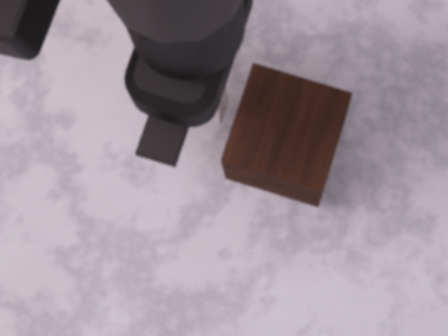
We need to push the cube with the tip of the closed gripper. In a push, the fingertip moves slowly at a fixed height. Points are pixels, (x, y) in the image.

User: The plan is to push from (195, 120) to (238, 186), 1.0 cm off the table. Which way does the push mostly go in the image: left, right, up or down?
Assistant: down

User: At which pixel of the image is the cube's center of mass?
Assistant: (286, 137)

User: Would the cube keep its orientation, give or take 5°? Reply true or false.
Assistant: false
